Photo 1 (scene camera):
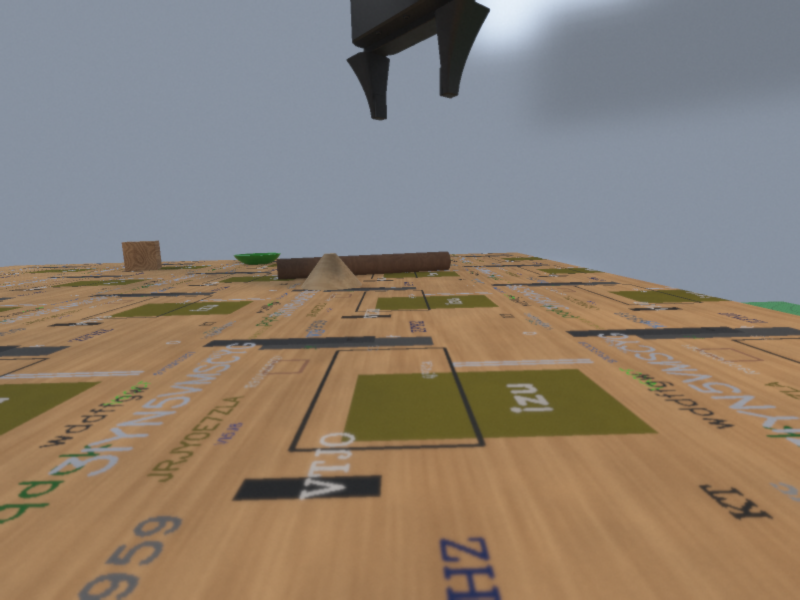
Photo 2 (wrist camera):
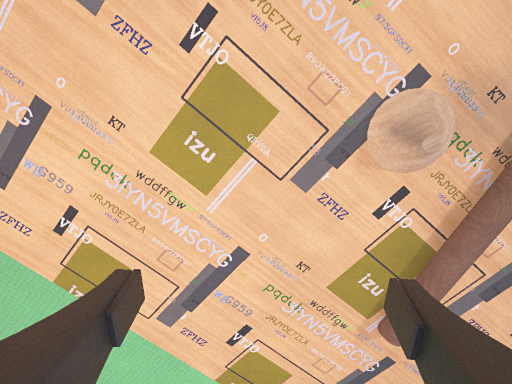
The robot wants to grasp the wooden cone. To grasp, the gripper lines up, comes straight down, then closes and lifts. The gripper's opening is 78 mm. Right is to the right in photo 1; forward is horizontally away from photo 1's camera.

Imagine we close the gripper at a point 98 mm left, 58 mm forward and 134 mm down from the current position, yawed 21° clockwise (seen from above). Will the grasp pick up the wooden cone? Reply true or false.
false
